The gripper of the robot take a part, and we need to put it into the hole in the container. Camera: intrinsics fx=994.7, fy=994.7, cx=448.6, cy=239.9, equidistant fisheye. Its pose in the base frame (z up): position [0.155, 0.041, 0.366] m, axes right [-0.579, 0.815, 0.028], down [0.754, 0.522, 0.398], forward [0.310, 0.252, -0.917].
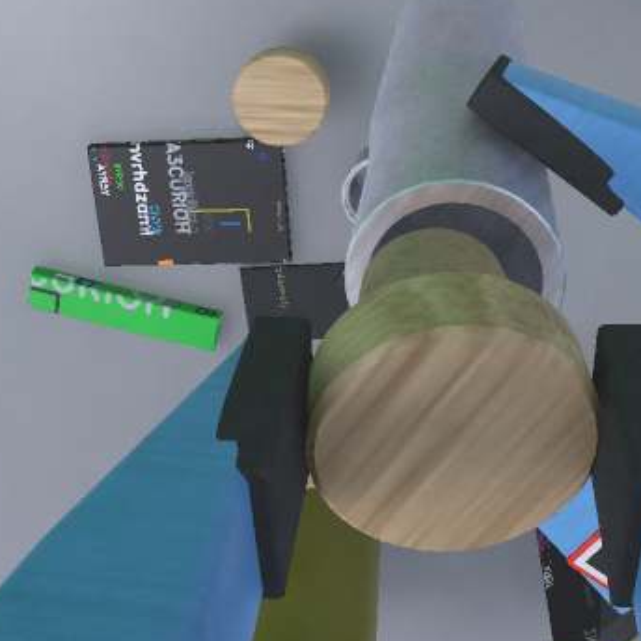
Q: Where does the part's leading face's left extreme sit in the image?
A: [360, 292]
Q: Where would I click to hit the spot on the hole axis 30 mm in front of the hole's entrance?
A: [452, 408]
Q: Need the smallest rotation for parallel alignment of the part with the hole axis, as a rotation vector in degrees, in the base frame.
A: [7, 1, 0]
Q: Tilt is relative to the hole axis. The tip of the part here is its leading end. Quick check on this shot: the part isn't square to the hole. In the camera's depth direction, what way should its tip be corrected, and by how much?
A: Away from the camera, 3°
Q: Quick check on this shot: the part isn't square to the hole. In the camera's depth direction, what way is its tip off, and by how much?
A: Toward the camera, 3°
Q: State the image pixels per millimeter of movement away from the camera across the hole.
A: 6.3
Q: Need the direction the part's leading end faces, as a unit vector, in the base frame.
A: [-0.05, -0.11, -0.99]
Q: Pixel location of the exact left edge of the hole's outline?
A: [366, 279]
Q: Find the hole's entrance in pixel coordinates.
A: [455, 283]
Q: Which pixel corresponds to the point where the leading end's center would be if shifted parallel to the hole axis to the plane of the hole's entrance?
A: [433, 286]
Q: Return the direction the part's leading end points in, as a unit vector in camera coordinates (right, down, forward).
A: [-0.09, -0.49, 0.87]
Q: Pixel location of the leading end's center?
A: [432, 291]
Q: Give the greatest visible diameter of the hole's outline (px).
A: 176 px
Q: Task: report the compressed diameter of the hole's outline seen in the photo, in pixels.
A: 154 px
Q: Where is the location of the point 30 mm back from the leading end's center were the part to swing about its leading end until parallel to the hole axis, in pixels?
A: [424, 419]
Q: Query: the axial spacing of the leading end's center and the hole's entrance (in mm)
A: 1 mm
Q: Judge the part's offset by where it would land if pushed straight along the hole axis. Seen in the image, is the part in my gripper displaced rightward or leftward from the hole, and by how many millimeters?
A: Leftward, 3 mm
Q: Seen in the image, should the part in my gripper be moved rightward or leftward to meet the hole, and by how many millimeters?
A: Rightward, 3 mm
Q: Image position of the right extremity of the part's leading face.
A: [504, 290]
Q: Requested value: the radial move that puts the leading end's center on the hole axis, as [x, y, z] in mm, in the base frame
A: [-2.2, 2.2, 0.2]
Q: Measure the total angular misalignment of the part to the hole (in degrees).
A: 7°
